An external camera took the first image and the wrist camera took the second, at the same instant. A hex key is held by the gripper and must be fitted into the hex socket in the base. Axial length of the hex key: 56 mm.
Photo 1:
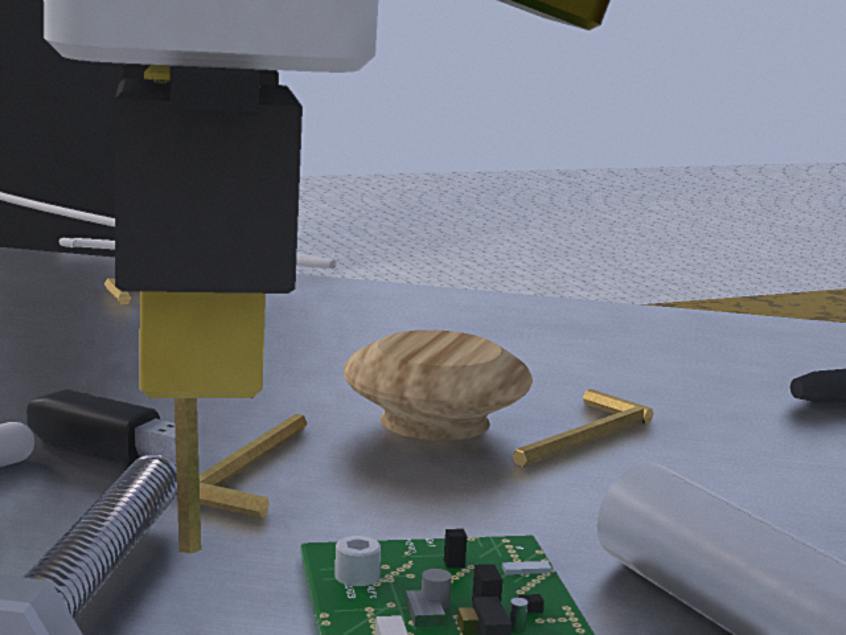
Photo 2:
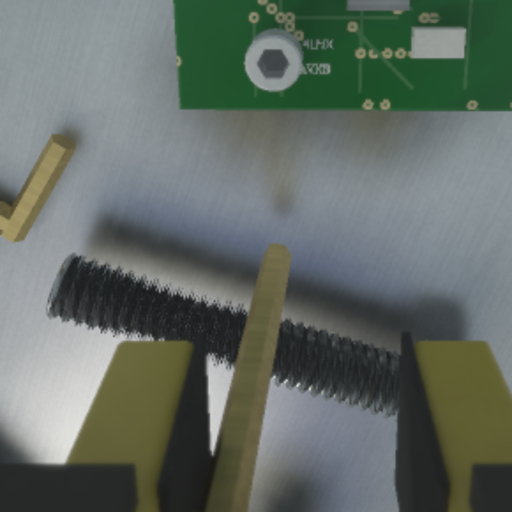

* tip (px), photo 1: (190, 549)
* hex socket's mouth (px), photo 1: (358, 544)
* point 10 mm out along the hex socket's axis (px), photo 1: (360, 497)
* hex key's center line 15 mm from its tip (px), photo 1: (187, 475)
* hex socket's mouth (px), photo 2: (273, 63)
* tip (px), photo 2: (277, 254)
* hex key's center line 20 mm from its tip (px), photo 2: (262, 325)
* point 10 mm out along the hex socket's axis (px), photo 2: (268, 78)
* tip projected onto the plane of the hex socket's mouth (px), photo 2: (277, 253)
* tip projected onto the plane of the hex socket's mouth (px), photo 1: (190, 550)
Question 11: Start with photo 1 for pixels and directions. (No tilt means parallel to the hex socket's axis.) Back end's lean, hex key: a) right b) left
b
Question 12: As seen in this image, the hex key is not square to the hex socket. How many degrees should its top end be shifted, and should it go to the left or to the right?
2 degrees, to the right
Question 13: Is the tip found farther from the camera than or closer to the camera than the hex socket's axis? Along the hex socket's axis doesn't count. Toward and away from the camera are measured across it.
closer
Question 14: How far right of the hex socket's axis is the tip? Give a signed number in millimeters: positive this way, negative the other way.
-32.4
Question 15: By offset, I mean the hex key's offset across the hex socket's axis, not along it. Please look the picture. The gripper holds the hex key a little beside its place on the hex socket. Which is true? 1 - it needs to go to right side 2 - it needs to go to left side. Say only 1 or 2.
1
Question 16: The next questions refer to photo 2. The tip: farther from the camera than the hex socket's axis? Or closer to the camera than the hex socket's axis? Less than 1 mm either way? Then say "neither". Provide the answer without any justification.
farther
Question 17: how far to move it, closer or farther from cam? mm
closer, 32.0 mm
